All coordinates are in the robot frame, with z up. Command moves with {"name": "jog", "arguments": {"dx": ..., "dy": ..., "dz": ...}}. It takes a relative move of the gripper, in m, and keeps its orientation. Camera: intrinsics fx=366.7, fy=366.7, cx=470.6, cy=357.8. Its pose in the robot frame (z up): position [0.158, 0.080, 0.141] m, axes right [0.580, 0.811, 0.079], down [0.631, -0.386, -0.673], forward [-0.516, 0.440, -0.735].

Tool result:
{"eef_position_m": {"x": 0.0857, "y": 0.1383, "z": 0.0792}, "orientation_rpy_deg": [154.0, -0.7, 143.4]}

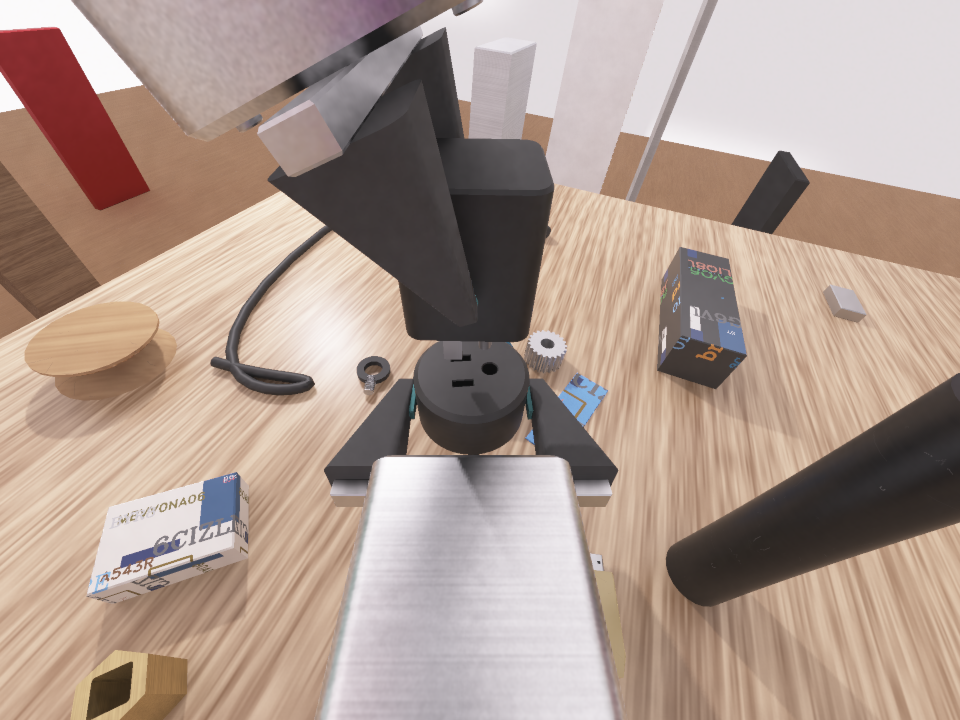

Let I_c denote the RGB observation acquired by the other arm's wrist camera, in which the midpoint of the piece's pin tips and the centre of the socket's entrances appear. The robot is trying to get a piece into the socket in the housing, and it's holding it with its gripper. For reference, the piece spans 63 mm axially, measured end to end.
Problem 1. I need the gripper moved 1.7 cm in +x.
{"name": "jog", "arguments": {"dx": 0.0170, "dy": 0.0000, "dz": 0.0000}}

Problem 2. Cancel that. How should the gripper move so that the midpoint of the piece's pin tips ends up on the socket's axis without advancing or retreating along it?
{"name": "jog", "arguments": {"dx": 0.0014, "dy": 0.0023, "dz": 0.0002}}
